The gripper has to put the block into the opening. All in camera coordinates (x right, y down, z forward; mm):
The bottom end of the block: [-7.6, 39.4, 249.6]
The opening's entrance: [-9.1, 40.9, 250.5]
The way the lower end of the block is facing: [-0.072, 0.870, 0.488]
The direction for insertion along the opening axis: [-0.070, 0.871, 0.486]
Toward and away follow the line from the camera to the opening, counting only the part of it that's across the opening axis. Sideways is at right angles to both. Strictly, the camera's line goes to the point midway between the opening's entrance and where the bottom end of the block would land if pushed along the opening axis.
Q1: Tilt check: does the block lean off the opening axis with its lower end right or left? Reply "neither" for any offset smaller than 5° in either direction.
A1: neither

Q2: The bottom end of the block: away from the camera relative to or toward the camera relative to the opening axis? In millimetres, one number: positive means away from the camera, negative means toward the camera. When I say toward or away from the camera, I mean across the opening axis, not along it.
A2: 0.0

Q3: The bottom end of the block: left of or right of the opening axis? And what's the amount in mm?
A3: right, 1.4 mm

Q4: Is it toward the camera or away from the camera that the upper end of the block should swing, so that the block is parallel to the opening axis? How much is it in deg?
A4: away, 0.1°
